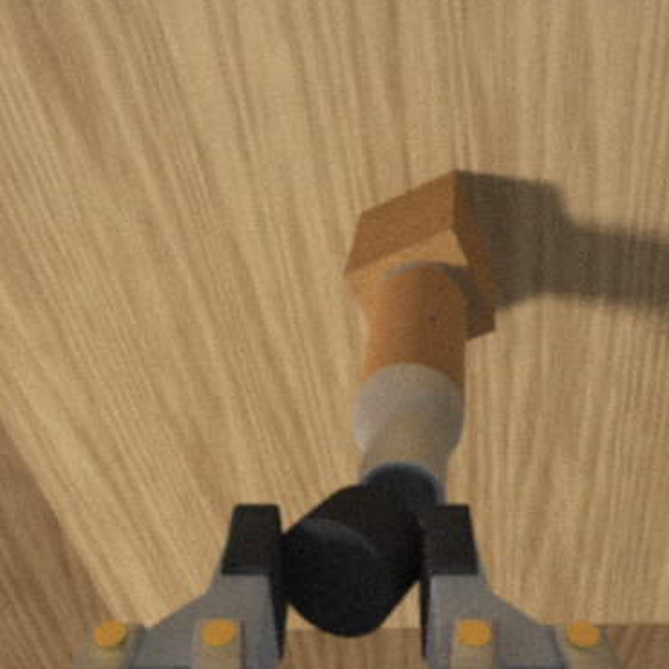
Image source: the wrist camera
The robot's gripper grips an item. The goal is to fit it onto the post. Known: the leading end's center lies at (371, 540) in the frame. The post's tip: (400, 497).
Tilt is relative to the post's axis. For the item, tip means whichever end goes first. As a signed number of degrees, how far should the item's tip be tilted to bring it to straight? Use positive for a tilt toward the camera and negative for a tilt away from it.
+14°
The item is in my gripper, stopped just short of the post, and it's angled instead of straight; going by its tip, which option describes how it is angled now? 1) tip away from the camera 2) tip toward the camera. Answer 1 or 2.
1
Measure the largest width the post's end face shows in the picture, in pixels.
91
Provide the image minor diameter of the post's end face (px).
68
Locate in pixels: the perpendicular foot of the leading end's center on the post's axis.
(395, 544)
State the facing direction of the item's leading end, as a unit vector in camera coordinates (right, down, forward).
[0.43, -0.40, 0.81]
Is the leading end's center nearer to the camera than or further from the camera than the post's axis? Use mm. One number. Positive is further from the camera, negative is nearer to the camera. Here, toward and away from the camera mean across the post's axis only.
-0.1
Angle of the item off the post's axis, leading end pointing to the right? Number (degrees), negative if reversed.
22
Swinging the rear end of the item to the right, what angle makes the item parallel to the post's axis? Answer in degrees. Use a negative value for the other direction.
22
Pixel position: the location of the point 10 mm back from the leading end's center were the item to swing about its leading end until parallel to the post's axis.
(365, 581)
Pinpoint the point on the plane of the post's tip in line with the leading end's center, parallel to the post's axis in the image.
(377, 494)
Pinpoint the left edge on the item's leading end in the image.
(317, 522)
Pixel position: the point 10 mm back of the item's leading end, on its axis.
(345, 565)
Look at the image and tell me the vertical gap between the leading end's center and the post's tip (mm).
12.8
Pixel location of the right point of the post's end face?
(445, 502)
